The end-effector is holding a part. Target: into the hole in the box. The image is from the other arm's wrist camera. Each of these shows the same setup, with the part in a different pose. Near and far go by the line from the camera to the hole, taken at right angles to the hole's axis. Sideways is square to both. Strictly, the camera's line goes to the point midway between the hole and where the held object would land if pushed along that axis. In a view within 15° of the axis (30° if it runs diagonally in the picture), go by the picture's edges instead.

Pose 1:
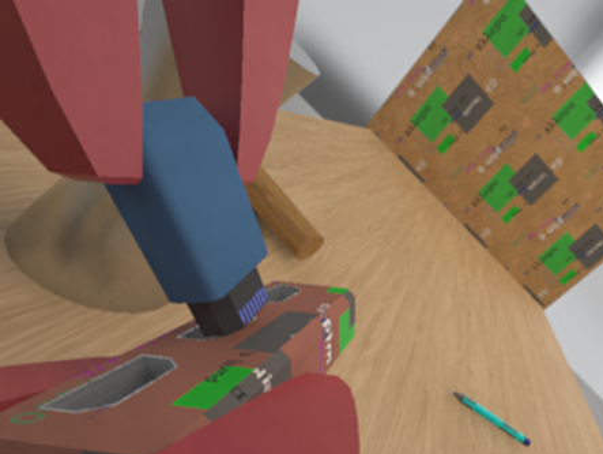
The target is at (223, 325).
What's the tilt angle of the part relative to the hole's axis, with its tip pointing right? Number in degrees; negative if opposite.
16

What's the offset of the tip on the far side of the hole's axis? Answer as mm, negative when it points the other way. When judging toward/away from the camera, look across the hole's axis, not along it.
-2.4

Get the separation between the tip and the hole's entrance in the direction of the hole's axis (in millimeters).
3.1 mm

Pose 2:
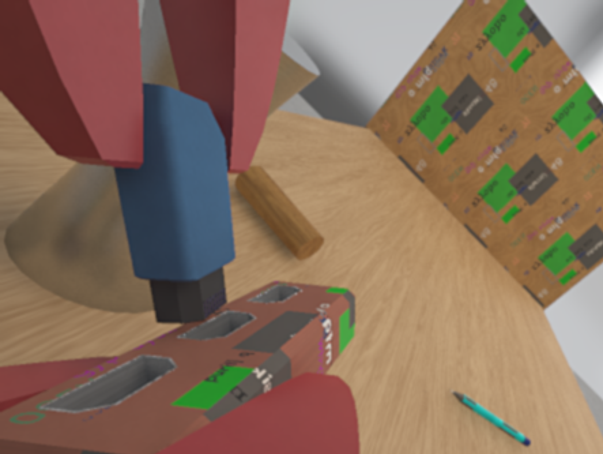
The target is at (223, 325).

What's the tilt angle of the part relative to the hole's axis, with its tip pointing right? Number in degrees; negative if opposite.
0

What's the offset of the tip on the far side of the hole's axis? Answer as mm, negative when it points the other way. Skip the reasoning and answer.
-0.1

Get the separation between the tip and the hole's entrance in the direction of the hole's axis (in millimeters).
3.9 mm

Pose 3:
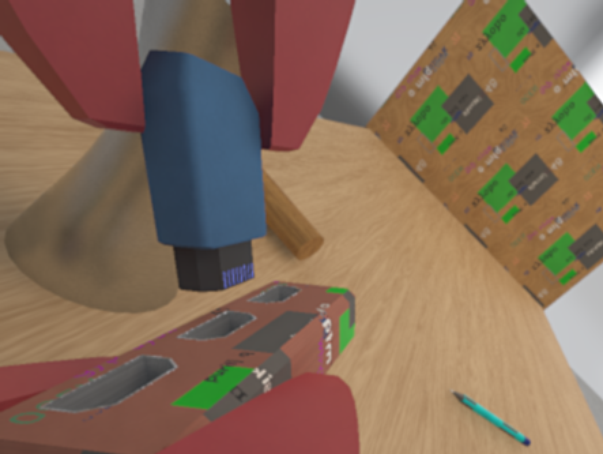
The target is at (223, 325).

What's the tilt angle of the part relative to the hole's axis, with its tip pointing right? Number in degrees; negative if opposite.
0

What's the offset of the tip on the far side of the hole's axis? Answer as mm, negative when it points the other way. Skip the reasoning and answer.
1.5

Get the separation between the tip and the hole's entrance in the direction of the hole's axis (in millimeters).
9.6 mm

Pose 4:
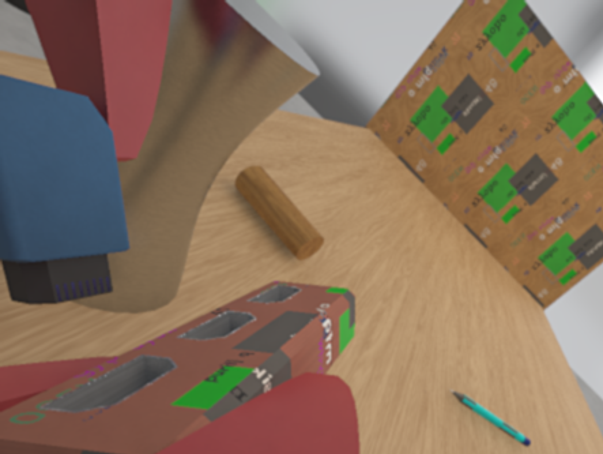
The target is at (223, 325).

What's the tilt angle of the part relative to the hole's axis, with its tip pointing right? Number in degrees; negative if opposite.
-2

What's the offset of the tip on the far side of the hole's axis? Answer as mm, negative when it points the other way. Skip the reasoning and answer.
21.4

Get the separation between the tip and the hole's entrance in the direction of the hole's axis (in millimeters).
3.8 mm
